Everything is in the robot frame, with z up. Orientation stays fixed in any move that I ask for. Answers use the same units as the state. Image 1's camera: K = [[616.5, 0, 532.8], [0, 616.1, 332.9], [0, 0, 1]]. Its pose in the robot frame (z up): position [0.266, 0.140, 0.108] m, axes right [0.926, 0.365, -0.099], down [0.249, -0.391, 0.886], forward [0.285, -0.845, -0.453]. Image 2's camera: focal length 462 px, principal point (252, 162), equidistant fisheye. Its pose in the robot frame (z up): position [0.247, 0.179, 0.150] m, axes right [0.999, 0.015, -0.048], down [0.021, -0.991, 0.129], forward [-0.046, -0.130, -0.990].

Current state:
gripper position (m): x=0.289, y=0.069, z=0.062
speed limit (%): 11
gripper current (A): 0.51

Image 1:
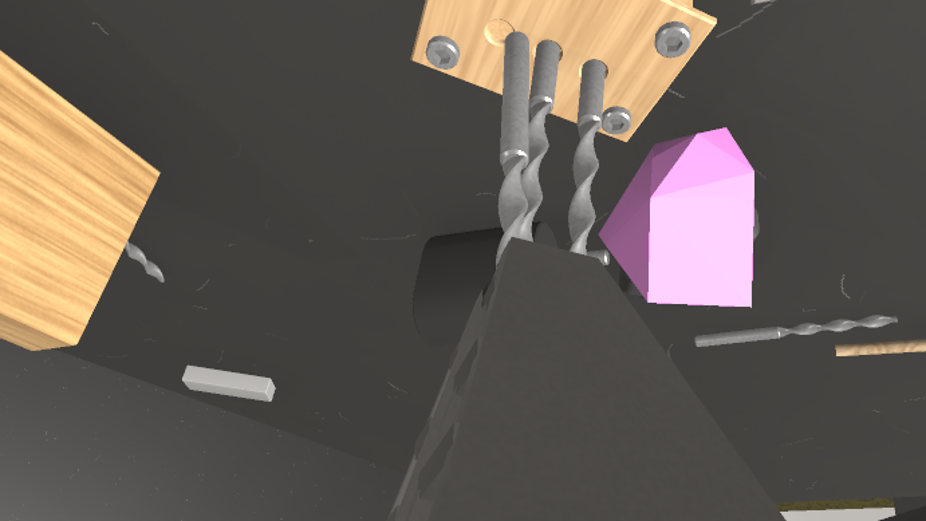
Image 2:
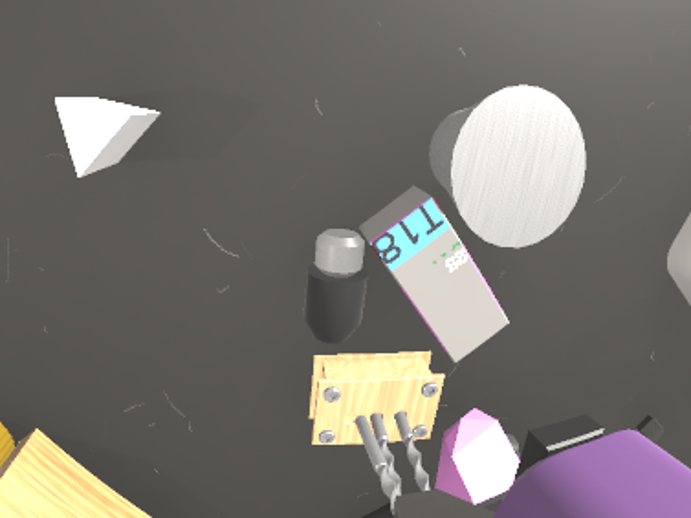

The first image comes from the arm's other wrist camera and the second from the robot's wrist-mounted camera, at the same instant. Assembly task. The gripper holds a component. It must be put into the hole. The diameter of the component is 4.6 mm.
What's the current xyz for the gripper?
x=0.289, y=0.069, z=0.062
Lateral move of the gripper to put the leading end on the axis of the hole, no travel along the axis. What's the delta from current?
x=-0.003, y=0.000, z=0.000
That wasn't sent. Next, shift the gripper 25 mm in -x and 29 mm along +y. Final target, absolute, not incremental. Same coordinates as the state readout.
x=0.264, y=0.098, z=0.062
